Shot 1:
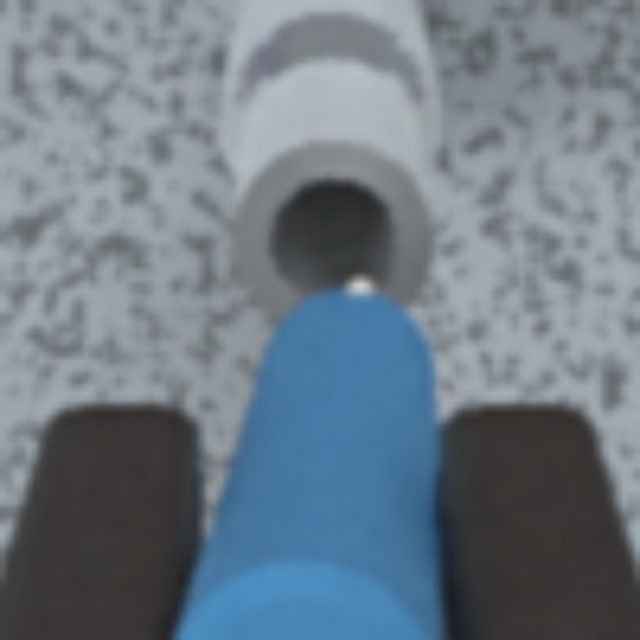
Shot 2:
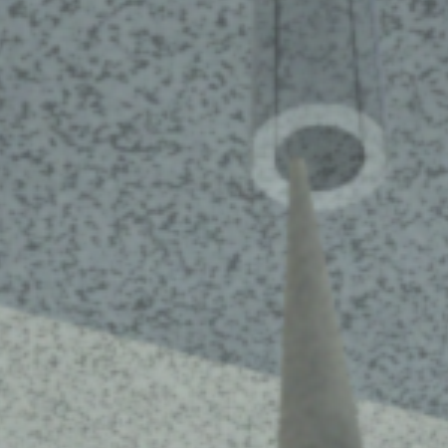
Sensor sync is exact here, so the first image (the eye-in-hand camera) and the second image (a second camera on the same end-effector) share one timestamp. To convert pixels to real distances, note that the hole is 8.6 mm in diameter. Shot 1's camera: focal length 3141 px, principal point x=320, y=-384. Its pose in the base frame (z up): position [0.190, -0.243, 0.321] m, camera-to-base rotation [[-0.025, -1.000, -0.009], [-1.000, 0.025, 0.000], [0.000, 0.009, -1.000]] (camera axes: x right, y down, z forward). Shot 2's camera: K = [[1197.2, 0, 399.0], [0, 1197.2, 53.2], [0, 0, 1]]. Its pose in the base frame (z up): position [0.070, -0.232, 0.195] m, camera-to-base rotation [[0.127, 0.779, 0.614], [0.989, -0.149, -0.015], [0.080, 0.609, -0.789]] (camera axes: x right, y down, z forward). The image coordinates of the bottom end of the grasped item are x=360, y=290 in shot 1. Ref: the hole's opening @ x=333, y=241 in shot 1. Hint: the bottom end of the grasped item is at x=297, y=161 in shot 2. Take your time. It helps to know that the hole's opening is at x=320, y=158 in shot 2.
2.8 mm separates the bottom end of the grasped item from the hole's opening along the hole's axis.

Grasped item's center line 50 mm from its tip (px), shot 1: x=339, y=438
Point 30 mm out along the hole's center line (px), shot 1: x=335, y=350
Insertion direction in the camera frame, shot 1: [0.00, -0.01, 1.00]
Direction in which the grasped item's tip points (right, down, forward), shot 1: [0.03, 0.06, 1.00]
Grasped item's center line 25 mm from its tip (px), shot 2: x=316, y=398
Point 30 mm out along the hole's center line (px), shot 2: x=330, y=429
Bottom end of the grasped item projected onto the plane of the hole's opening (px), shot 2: x=296, y=140
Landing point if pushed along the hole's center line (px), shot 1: x=360, y=280
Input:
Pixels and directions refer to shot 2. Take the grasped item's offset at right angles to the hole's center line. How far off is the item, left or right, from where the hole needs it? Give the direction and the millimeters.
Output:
2.1 mm left
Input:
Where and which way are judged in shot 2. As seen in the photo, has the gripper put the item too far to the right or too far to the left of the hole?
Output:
It has put it too far to the left.
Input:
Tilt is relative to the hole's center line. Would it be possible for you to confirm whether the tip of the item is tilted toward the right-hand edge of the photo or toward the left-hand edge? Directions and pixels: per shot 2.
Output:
It is tilted toward the left-hand edge.
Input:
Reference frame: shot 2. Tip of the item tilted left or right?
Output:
Left
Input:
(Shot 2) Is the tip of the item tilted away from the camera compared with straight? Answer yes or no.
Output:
no
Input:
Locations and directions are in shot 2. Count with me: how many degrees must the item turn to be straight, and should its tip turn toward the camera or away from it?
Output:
4 degrees, away from the camera.
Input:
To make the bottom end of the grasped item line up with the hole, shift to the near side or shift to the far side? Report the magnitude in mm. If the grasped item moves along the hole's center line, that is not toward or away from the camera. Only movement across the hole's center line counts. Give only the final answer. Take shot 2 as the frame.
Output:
Far side, 2.4 mm
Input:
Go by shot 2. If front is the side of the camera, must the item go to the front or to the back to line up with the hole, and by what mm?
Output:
To the back, 2.4 mm.
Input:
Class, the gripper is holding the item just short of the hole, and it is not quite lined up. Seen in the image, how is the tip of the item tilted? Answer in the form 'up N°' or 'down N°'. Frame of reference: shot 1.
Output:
down 4°
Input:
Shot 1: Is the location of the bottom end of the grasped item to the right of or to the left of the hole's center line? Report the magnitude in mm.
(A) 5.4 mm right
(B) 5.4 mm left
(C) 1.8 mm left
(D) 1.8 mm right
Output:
D
